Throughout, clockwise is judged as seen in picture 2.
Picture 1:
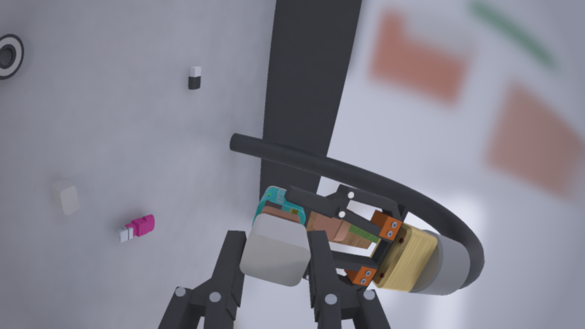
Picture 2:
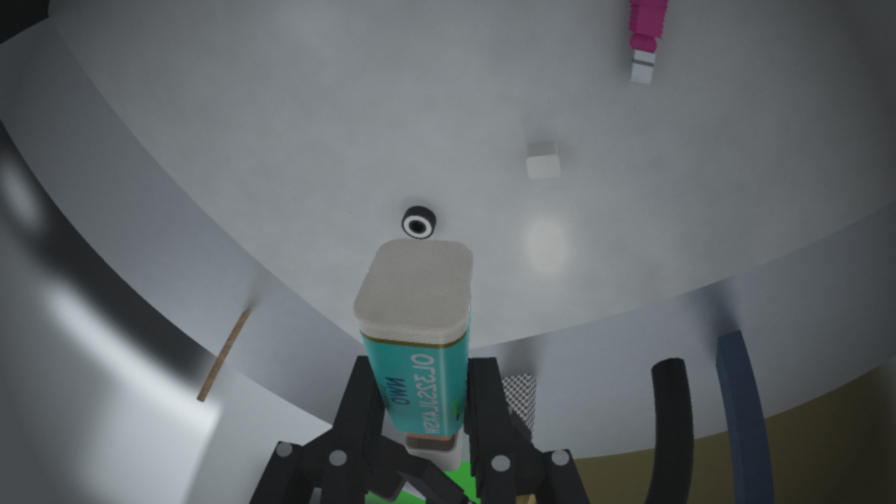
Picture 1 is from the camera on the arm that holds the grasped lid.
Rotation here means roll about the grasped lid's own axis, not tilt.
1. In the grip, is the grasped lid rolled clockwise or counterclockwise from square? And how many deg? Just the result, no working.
18° counterclockwise
